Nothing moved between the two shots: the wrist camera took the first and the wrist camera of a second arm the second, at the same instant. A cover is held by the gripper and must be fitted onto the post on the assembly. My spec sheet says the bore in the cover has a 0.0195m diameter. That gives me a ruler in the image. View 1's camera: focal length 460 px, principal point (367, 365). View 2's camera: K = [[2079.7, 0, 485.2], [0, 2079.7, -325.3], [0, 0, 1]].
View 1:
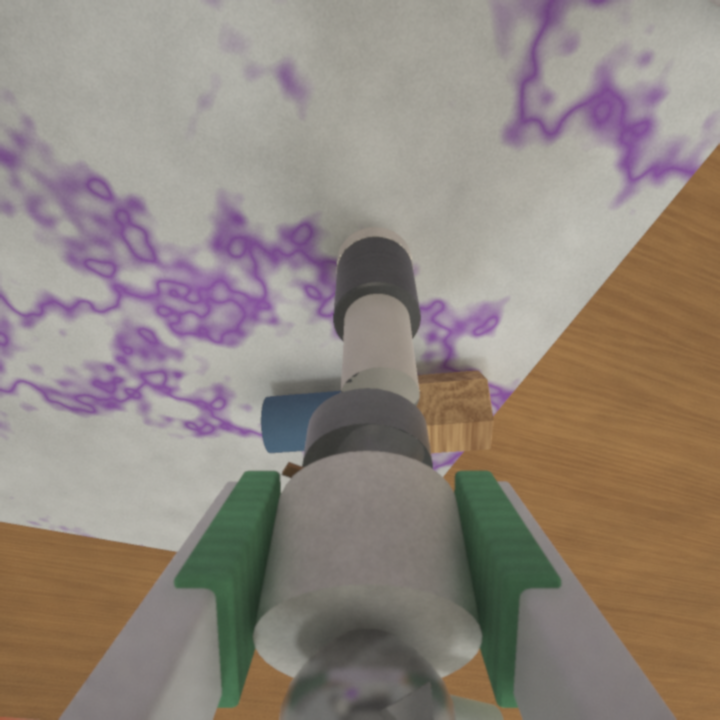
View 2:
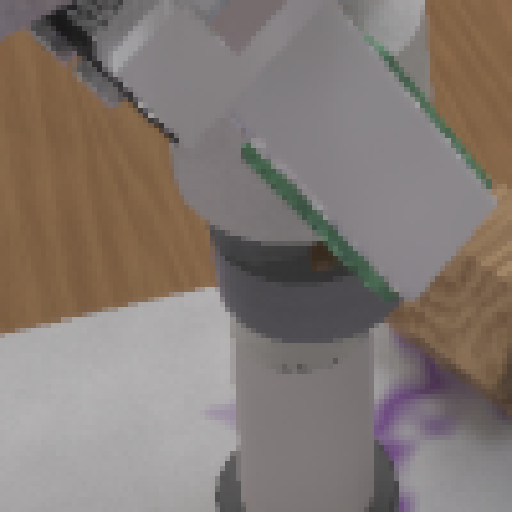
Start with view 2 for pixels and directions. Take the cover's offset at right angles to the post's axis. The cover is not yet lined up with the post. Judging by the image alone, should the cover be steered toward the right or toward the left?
Toward the left
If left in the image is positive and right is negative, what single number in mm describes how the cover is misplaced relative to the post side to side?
-2 mm
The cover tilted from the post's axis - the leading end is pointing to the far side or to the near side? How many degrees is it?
far side, 3.2°
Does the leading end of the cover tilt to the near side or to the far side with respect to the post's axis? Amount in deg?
far side, 3.2°
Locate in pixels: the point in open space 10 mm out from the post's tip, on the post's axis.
(299, 258)
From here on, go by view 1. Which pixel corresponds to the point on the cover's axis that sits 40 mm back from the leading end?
(367, 632)
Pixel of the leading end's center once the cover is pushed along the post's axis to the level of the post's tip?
(367, 399)
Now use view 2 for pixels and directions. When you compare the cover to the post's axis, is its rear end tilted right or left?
left
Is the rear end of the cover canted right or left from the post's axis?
left
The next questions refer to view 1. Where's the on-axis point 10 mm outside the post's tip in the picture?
(381, 430)
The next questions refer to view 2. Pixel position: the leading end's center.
(318, 266)
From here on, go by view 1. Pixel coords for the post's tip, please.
(380, 397)
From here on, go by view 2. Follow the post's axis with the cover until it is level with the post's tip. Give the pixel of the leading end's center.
(320, 328)
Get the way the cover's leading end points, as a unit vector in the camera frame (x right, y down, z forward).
[0.04, 0.86, 0.51]
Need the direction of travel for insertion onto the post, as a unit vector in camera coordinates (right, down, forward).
[-0.02, 0.89, 0.45]
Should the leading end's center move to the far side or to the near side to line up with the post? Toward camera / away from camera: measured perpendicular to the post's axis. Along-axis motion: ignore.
far side
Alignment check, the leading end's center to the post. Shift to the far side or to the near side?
far side
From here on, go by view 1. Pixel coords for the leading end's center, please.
(367, 434)
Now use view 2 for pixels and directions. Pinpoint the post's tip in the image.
(301, 318)
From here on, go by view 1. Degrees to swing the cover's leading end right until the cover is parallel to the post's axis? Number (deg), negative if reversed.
-0.3
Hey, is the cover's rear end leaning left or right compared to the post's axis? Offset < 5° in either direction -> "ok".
ok
